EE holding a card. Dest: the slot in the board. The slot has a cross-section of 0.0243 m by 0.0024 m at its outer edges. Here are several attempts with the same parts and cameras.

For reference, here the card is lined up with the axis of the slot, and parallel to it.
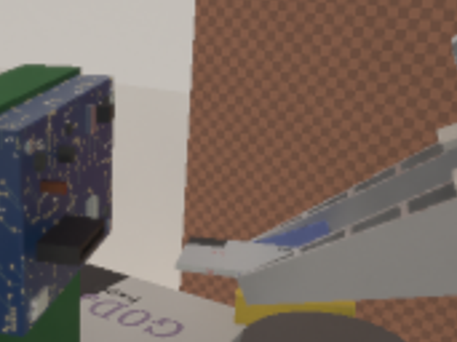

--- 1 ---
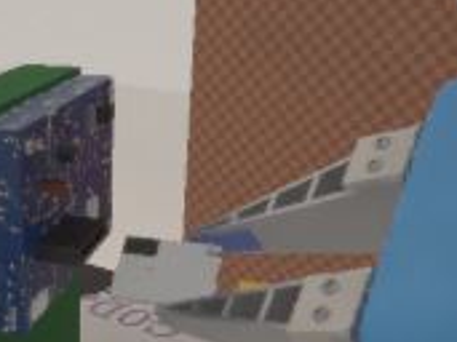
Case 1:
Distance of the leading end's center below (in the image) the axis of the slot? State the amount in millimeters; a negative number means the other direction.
+7

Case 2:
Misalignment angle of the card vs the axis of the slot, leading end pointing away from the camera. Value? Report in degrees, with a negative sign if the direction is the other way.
0.0

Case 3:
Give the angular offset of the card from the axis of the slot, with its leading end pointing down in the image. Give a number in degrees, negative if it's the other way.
0.0
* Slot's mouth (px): (92, 241)
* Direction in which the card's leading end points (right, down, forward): [-0.95, -0.12, 0.29]

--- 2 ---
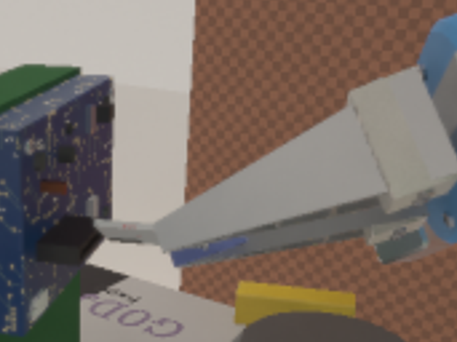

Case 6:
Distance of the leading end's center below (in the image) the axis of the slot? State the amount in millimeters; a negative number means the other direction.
-4

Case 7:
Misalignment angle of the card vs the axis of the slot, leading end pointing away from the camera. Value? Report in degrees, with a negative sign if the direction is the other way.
-2.0

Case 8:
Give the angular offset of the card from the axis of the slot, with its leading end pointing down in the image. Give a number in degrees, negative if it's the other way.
+1.9
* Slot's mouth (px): (92, 241)
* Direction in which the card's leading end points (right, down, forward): [-0.96, -0.09, 0.26]

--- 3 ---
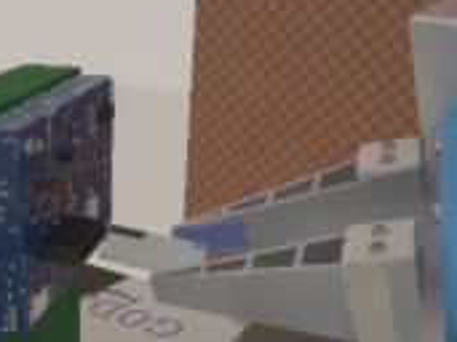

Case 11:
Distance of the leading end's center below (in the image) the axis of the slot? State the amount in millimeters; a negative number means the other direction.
-1

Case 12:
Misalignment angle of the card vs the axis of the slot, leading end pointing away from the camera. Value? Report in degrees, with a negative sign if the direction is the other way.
-8.2

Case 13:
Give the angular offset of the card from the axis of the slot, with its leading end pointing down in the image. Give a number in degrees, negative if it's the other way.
-6.1
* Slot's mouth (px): (92, 241)
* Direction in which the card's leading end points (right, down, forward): [-0.96, -0.22, 0.15]

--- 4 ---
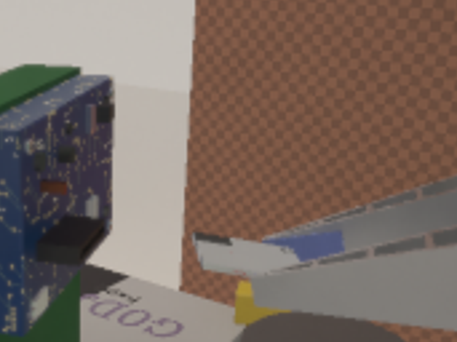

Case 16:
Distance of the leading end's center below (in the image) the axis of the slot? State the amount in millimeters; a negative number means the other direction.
-1

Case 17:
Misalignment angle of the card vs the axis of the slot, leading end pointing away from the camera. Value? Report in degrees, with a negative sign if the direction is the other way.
-20.7

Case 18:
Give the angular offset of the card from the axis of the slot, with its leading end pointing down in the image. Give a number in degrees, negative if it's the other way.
-3.1
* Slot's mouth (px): (92, 241)
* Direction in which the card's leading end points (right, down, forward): [-0.98, -0.17, -0.07]

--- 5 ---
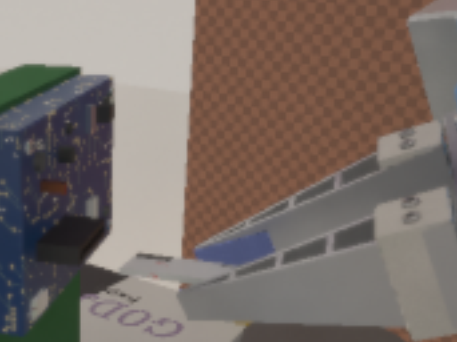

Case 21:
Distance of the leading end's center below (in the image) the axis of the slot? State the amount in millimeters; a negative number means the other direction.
+5

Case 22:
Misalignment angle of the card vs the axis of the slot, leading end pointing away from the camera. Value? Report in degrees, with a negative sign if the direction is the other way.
-0.4

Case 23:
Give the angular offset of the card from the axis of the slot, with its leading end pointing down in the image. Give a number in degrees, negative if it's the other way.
-0.7
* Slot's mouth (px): (92, 241)
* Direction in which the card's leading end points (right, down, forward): [-0.95, -0.13, 0.29]

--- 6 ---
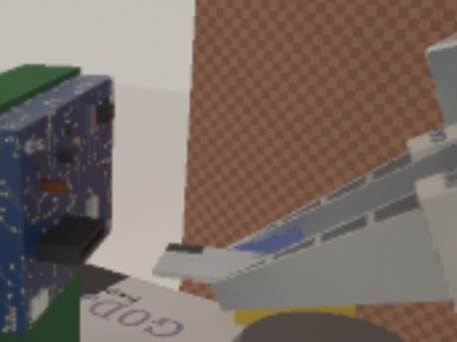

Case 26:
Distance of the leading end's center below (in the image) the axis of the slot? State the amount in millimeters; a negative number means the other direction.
+3

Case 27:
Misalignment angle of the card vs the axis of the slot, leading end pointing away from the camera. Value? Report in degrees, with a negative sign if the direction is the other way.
0.0

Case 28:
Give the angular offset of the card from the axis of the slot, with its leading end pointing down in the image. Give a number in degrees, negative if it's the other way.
0.0
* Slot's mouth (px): (92, 241)
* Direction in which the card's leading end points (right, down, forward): [-0.95, -0.12, 0.29]

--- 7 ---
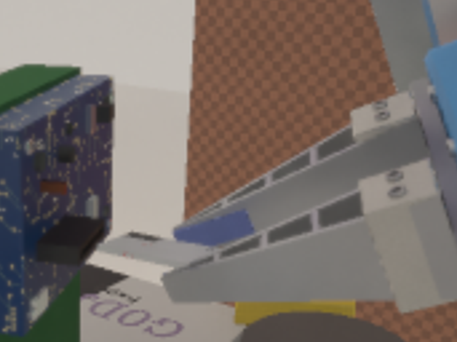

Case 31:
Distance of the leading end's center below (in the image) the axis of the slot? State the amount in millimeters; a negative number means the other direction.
-1

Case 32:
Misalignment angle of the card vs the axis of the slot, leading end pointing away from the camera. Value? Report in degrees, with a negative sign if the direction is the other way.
+11.0

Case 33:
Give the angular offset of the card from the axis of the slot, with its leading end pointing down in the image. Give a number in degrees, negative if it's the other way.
-4.5
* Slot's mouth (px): (92, 241)
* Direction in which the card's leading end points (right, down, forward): [-0.86, -0.20, 0.47]
